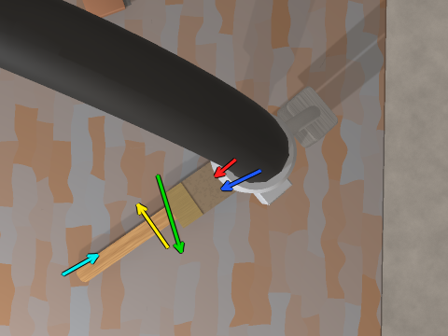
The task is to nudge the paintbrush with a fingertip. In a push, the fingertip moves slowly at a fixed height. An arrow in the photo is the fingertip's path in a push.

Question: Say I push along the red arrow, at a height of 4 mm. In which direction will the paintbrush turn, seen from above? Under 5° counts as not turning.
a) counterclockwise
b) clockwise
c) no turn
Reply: c
